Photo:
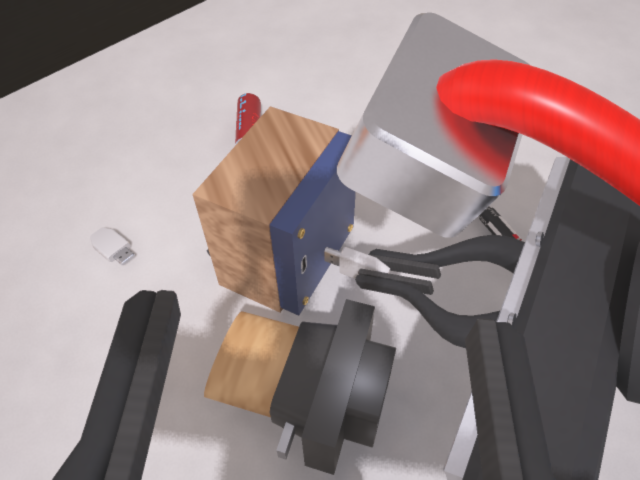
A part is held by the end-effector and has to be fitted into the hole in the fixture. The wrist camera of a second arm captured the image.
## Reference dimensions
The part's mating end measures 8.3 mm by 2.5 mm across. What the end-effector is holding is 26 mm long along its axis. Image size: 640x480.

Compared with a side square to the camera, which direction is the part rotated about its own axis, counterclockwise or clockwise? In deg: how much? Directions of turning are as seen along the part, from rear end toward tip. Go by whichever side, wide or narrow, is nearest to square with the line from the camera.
32.0° clockwise
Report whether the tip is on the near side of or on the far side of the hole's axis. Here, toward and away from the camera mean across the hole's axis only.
Near side
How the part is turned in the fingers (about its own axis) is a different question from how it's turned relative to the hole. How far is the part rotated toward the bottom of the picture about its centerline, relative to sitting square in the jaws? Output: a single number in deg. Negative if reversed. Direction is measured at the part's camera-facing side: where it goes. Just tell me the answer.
1.6
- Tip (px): (325, 253)
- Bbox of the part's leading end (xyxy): [323, 246, 326, 261]
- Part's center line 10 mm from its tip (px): (349, 262)
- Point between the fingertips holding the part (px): (364, 267)
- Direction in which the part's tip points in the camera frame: [-0.91, -0.33, 0.26]
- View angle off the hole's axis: 72.7°
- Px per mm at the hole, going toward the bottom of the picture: 2.4
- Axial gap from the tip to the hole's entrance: 9 mm
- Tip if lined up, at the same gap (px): (324, 273)
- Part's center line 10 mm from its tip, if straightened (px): (348, 263)
